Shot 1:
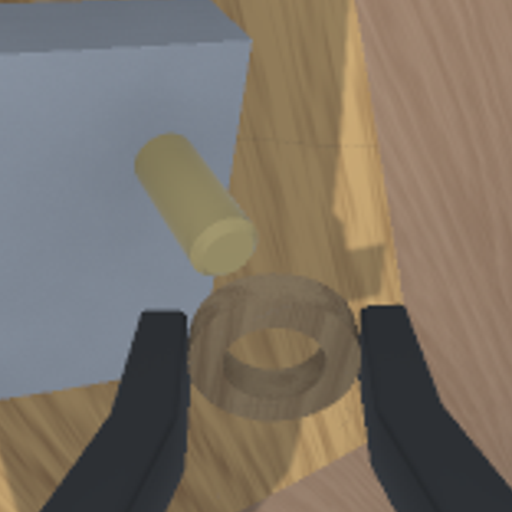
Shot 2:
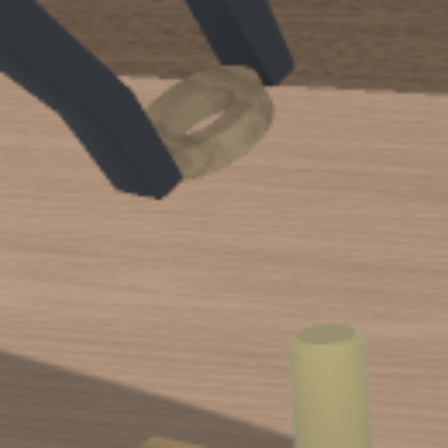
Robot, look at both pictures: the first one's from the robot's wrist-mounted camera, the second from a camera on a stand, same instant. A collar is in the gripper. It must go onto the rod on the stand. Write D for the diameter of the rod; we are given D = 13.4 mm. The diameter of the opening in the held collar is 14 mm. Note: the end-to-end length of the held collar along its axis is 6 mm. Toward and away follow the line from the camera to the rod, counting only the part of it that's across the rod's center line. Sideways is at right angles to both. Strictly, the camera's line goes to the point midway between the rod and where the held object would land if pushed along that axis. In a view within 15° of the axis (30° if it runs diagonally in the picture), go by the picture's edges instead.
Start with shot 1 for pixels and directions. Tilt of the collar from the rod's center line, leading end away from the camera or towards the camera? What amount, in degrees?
Away, 15°

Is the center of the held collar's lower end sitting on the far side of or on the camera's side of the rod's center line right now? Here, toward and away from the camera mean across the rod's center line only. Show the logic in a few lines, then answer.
Shot 1: leading end at [273, 335], rod at [228, 253]
Shot 2: leading end at [213, 136], rod at [326, 333]
Let g be the gap along the axis, d the offset away from shot 1's camera, and s the offset to the right in shot 1
s ≈ -1.7 mm
In shot 1 it looks 13.1 mm out along the axis: 0.73 g + 0.69 d = 13.1
In shot 2 it looks 34.6 mm out along the axis: 0.94 g - 0.15 d + 0.31 s = 34.6
Solving: g = 34.6 mm, d = -17.6 mm
So: Camera's side

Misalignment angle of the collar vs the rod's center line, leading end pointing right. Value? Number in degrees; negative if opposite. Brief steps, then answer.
Leading end at [273, 335]
10 mm back along its center line: [275, 385]
If it were straight, that would be at [307, 382]
The difference has a component of 27.9 px left
At about 7.56 px/mm, that's 27.9 / 7.56 = 3.7 mm
Its rear end leans asin(3.7 / 10) = 22° that way, so its leading end points right
So: 22

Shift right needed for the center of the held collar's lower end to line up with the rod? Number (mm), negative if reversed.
1.7
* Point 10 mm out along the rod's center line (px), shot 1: [253, 287]
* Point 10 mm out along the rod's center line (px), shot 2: [322, 278]
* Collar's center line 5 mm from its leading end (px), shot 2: [200, 114]
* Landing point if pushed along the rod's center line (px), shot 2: [228, 328]
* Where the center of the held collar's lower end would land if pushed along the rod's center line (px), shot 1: [179, 199]
